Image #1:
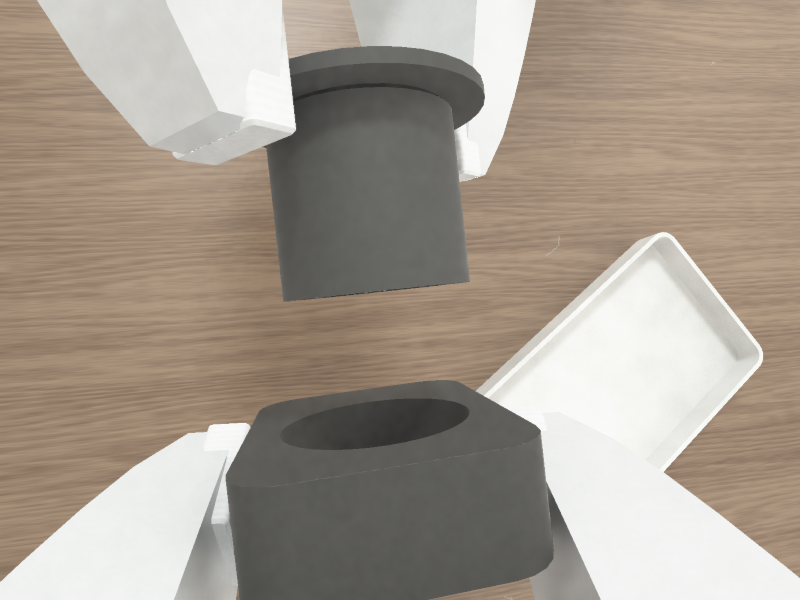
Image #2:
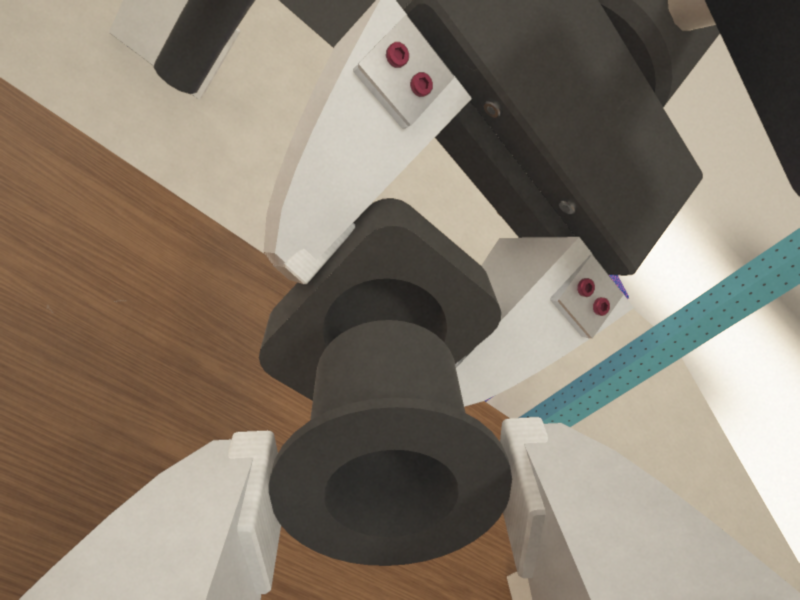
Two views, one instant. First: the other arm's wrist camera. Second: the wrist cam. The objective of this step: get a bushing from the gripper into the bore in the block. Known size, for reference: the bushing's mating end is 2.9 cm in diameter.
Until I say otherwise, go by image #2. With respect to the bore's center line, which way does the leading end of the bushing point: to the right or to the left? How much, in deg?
0 degrees
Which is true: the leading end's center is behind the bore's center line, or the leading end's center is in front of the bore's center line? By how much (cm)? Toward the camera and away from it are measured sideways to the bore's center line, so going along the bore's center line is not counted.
0.3 cm in front
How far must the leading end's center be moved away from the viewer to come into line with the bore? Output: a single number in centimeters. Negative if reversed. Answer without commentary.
0.3
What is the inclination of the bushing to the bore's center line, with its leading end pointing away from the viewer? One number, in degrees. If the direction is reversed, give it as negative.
0
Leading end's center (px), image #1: (377, 291)
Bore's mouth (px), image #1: (375, 420)
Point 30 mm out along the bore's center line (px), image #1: (354, 233)
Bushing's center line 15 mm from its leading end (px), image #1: (367, 196)
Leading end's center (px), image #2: (386, 377)
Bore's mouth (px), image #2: (385, 332)
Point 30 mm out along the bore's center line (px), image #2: (390, 422)
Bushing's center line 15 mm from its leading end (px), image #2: (388, 431)
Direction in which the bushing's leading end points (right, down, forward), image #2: [-0.05, -0.54, 0.84]
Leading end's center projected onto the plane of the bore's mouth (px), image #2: (383, 321)
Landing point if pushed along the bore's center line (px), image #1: (392, 420)
